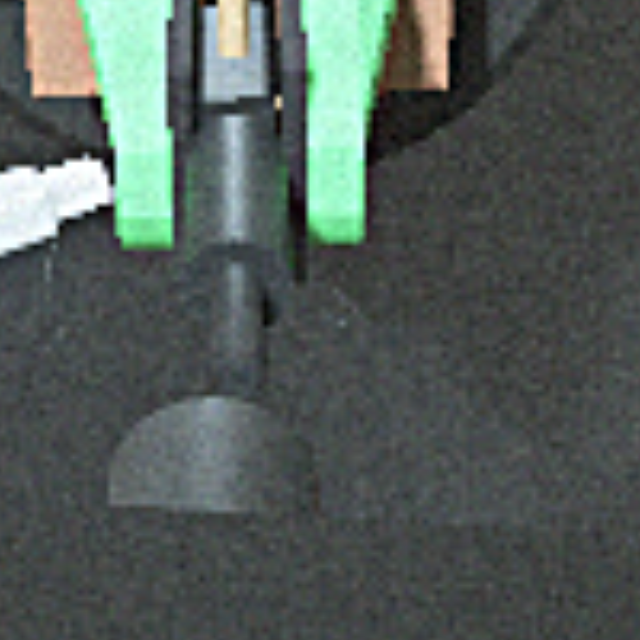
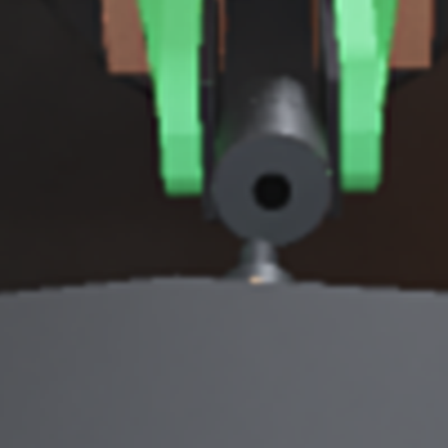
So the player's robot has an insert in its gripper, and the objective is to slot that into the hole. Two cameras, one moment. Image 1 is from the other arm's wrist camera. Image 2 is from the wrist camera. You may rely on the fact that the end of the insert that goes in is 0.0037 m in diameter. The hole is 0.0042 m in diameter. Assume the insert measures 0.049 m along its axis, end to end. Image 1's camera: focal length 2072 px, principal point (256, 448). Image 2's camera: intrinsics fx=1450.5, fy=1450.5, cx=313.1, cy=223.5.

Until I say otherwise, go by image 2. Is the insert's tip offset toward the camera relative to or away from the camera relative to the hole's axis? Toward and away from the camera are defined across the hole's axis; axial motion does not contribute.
away
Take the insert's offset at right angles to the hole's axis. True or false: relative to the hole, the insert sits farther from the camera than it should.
True
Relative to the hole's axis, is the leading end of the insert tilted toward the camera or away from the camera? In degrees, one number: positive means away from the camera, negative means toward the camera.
0
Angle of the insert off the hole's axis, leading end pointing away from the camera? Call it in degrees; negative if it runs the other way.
0
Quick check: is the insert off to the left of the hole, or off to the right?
It's off to the left.
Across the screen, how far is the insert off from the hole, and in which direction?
1.5 mm to the left
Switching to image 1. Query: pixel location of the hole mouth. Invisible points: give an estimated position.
(214, 480)
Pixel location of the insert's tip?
(237, 379)
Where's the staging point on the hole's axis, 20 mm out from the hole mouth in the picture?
(214, 308)
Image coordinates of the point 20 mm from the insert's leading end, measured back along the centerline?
(236, 231)
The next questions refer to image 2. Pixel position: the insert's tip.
(257, 255)
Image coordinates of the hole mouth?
(272, 191)
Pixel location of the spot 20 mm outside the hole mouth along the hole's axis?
(273, 262)
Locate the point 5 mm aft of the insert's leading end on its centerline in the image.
(257, 275)
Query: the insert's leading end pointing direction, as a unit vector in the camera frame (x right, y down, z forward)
[-0.03, -0.35, 0.94]
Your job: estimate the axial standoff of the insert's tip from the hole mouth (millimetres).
13.7
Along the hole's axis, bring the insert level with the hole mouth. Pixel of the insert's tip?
(258, 207)
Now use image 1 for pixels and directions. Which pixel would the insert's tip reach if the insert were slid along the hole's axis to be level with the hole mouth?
(239, 503)
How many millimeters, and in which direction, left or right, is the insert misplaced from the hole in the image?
1.5 mm, right
